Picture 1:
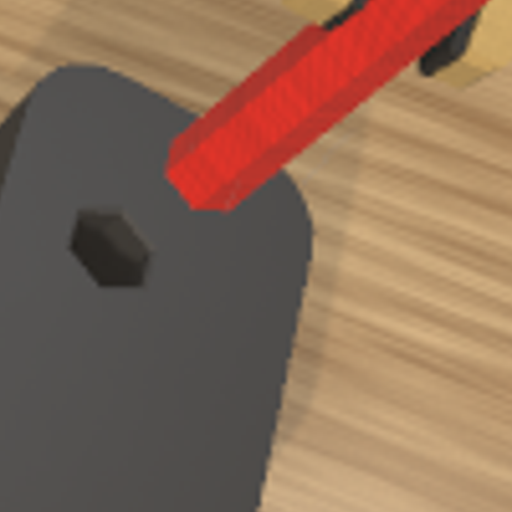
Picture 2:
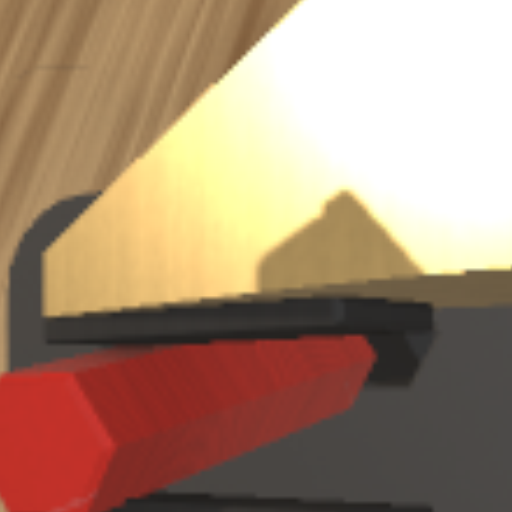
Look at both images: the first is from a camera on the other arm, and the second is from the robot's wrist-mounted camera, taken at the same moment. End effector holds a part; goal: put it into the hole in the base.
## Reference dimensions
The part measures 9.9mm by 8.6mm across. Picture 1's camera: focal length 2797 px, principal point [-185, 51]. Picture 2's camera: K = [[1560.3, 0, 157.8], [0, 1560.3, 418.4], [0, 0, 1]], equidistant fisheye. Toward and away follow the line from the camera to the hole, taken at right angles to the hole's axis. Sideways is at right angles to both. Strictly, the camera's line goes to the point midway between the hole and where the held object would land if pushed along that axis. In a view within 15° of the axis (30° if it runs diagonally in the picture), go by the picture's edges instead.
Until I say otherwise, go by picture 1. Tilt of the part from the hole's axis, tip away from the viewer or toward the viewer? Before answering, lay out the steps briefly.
If it were straight, the part would be seen about 45° from end-on
It's seen about 50° from end-on
Its back end leans 50 - 45 = 5° away from the viewer, so its tip points toward the viewer
Final answer: Toward
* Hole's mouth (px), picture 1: [112, 248]
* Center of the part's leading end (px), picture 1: [197, 178]
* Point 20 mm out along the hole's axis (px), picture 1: [201, 162]
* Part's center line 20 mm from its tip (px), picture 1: [307, 86]
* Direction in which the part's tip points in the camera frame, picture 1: [-0.49, 0.52, 0.70]
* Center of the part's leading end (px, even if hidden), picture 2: [322, 356]
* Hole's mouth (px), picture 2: [379, 334]
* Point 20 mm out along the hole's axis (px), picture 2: [290, 339]
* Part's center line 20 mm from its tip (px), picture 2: [226, 387]
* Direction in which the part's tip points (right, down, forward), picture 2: [0.45, -0.15, 0.88]
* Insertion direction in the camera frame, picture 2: [0.50, -0.07, 0.86]
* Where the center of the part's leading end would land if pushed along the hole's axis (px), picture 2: [391, 351]
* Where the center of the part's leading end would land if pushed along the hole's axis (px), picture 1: [126, 246]
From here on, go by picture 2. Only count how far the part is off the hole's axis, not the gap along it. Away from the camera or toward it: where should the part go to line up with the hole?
Away from it
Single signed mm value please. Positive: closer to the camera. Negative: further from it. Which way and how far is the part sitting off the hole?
1.1
